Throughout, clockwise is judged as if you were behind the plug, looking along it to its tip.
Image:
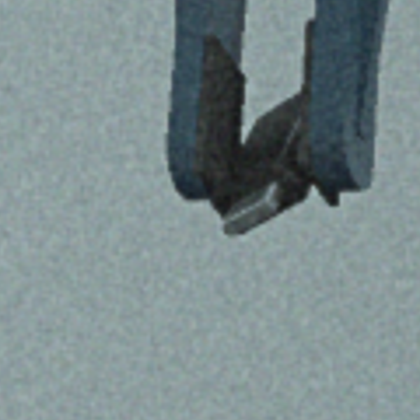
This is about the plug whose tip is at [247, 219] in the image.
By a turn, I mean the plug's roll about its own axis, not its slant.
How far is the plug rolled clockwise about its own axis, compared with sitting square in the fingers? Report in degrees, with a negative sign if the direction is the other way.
25.6
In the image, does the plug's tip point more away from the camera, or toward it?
toward
